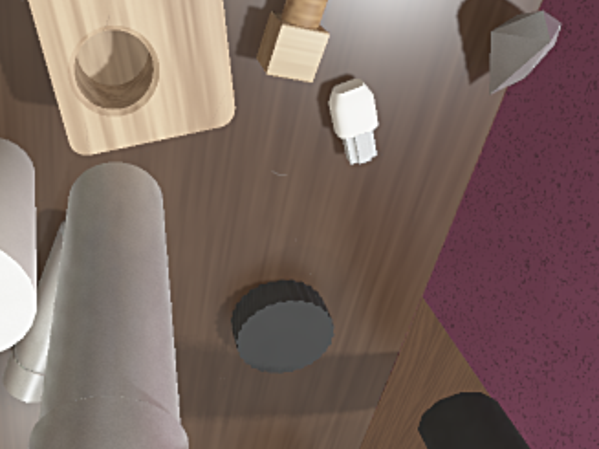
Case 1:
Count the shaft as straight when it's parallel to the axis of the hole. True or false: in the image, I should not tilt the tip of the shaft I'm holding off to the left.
False
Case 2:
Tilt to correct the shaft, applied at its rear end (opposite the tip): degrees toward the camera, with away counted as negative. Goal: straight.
3°
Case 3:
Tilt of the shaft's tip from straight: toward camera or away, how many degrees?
Toward, 3°
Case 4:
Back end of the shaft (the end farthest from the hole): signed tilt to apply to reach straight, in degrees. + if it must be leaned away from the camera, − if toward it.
-3°
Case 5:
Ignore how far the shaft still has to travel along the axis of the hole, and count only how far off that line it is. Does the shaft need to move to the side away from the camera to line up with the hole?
No
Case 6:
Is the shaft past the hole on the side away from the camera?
Yes
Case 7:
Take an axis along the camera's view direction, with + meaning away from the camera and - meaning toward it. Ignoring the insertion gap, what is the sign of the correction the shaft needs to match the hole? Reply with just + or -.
-
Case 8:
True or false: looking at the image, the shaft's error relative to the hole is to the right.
False
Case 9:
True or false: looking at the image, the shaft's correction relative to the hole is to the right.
True
